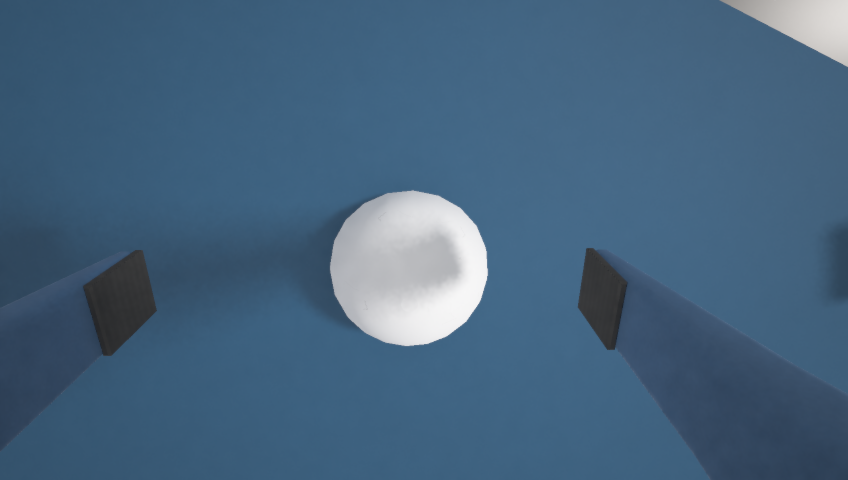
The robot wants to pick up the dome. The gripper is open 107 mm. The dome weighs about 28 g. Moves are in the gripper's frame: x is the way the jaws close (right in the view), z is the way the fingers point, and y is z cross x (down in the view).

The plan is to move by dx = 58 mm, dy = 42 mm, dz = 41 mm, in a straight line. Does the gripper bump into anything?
Yes.

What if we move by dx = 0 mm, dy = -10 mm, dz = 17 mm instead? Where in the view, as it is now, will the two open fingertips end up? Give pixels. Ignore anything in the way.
(177, 219) and (563, 218)

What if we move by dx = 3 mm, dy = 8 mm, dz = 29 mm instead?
(214, 261) and (554, 259)

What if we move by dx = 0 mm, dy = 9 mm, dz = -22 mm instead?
(103, 367) and (612, 361)

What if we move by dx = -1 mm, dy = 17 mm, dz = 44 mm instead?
(225, 269) and (529, 267)

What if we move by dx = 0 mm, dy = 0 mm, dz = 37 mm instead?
(211, 229) and (541, 228)

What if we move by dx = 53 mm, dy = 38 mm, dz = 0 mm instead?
(373, 401) and (747, 395)
